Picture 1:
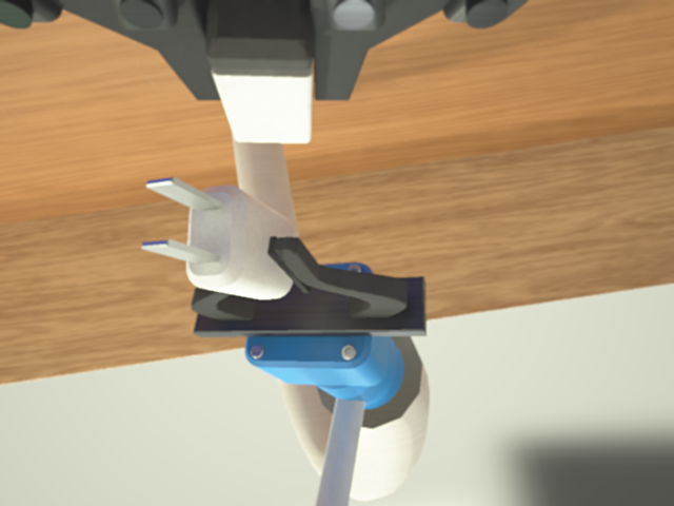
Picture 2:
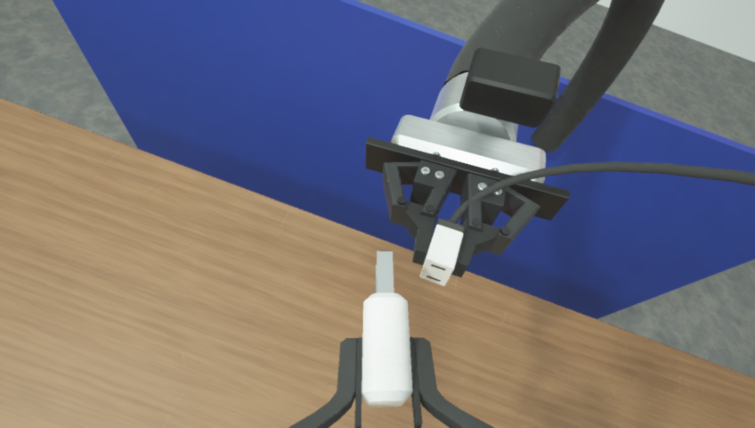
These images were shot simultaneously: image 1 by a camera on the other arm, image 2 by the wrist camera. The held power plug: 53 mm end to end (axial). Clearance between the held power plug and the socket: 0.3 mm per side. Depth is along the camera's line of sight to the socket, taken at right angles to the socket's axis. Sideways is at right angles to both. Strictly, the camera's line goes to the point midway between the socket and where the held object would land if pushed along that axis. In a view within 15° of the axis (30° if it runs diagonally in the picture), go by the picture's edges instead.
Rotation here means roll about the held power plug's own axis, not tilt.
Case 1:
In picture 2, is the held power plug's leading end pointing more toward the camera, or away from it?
Away

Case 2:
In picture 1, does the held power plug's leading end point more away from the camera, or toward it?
Toward
